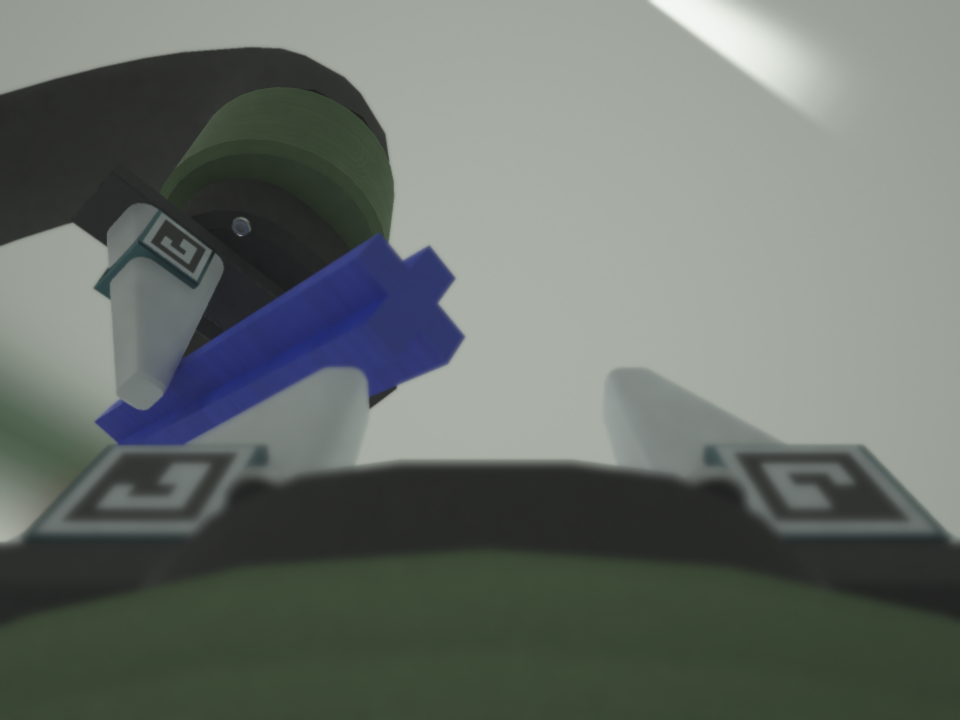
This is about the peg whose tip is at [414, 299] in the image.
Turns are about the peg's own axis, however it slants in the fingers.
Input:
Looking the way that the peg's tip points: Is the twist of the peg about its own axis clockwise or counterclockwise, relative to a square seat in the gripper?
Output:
Counterclockwise
